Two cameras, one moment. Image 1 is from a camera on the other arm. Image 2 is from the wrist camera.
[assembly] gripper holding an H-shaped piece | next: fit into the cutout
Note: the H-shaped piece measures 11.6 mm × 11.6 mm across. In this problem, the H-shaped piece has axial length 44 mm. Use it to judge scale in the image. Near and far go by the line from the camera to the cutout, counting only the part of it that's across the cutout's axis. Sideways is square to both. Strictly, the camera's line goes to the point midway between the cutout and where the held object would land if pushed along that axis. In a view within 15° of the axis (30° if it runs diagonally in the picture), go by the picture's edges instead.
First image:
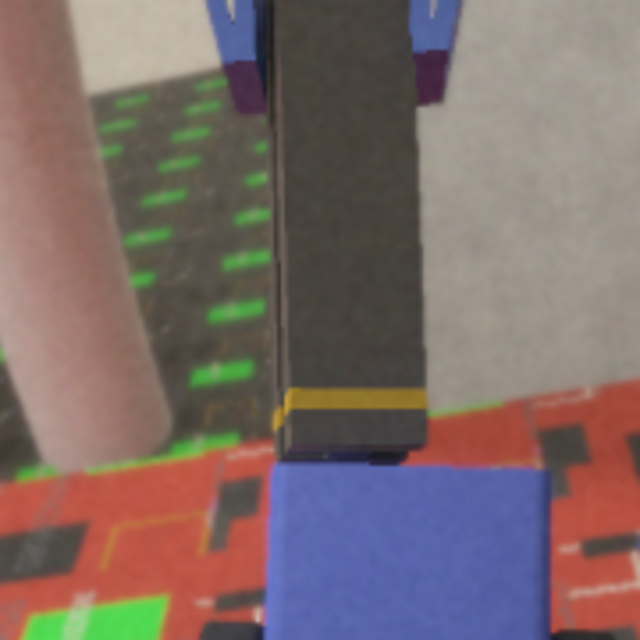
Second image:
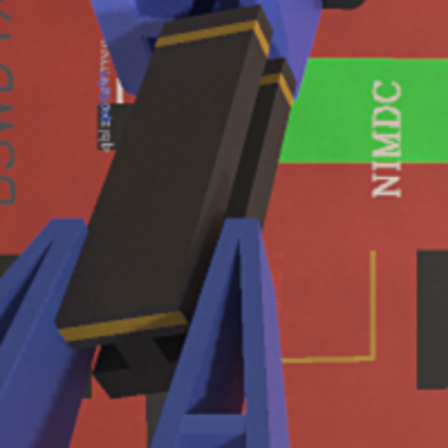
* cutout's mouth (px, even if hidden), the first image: [410, 494]
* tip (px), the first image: [348, 455]
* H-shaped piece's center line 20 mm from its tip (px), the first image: [341, 231]
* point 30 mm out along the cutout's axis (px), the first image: [418, 167]
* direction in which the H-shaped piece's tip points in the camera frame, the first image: [0.03, 1.00, -0.06]
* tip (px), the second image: [232, 53]
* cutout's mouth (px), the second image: [192, 31]
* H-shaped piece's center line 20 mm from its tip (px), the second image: [196, 170]
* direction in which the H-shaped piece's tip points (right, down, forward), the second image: [0.00, -0.68, 0.73]
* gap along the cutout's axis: 3 mm
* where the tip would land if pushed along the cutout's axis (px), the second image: [238, 34]
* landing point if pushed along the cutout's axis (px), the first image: [347, 493]
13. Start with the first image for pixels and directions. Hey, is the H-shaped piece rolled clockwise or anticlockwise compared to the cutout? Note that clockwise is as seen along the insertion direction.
anticlockwise
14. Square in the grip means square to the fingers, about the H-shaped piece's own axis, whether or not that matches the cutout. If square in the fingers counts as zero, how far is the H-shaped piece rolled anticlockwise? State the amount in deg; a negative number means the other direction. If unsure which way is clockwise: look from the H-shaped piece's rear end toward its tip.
12.4
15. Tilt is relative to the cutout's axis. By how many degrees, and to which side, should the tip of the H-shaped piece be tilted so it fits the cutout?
3.5° to the left
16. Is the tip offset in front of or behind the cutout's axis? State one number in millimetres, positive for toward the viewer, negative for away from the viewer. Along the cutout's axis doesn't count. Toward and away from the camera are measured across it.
0
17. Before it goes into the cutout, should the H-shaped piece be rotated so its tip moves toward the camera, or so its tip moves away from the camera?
It should be rotated so its tip moves toward the camera.
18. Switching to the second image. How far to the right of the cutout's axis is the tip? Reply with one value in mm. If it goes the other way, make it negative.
5
